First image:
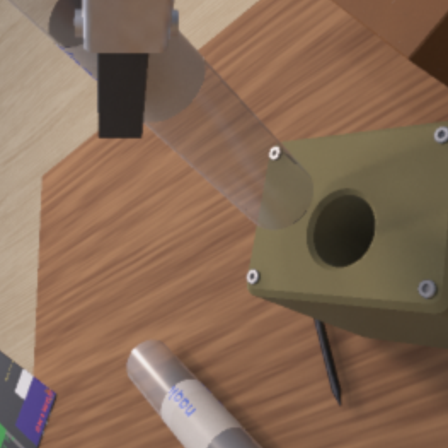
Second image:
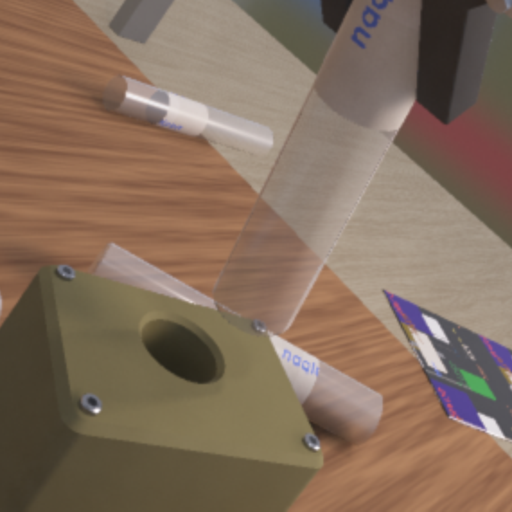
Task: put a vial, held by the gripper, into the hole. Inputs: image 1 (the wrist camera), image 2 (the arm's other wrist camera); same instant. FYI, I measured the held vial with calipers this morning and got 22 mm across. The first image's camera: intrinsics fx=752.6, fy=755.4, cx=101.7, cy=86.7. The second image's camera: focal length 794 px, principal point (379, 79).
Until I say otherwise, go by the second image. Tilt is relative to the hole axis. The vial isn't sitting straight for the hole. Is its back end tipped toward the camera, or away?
Toward

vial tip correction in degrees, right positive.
-7.5

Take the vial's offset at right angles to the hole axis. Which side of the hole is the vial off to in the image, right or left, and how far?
Right, 8.2 mm

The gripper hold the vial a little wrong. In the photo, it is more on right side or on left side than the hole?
Right side

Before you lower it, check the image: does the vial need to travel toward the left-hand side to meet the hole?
Yes

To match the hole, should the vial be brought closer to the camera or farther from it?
Closer

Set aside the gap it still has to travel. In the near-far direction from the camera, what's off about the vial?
It's too far from the camera.

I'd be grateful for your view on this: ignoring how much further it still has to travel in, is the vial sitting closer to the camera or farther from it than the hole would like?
farther
